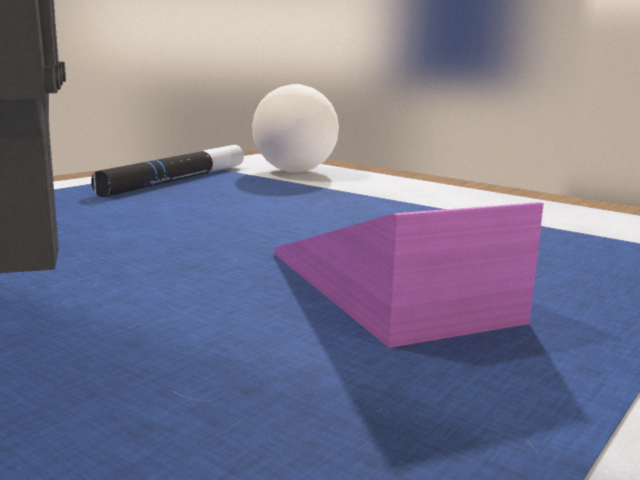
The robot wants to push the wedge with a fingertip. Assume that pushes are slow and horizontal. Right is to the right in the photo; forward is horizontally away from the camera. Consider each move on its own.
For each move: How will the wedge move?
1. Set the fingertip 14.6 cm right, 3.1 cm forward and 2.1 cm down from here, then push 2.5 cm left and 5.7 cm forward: It slides, and turns counterclockwise by about 15° (seen from above).
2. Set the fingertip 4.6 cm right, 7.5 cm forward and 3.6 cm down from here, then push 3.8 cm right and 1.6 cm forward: It slides along with almost no turn.
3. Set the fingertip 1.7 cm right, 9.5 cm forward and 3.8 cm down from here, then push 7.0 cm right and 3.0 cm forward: It slides, and turns clockwise by about 35° (seen from above).
